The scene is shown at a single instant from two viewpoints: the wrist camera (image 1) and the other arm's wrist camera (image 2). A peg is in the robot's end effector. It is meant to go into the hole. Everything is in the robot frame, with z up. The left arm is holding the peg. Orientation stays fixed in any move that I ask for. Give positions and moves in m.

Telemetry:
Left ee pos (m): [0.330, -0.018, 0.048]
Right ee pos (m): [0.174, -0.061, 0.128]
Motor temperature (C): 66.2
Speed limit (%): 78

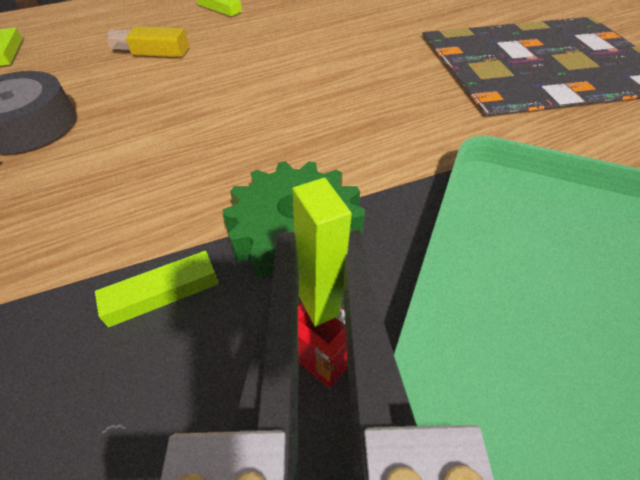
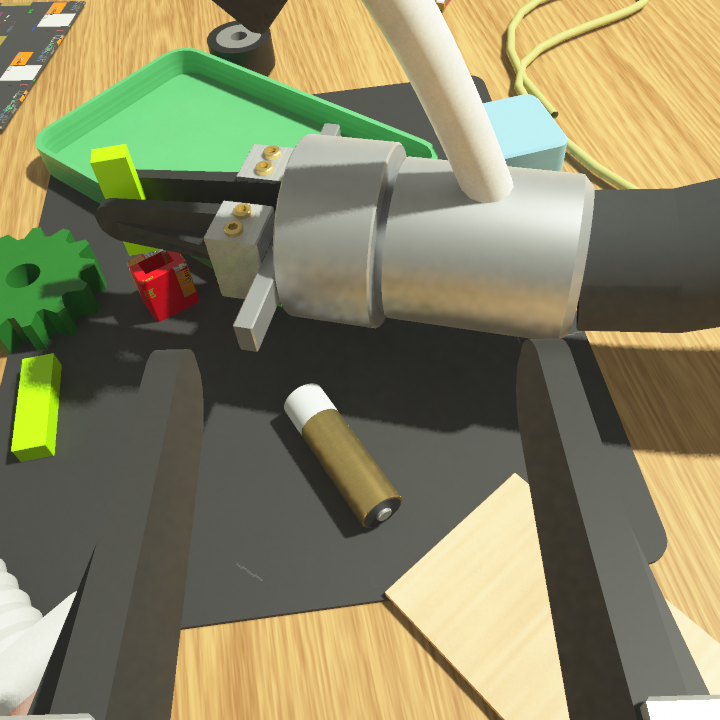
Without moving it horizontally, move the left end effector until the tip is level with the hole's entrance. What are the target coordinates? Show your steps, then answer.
Now at [0.330, -0.018, 0.048]
Move by [0.000, 0.000, -0.008]
x: 0.330 + 0.000 = 0.330
y: -0.018 + 0.000 = -0.018
z: 0.048 - 0.008 = 0.040
Final answer: [0.330, -0.018, 0.040]
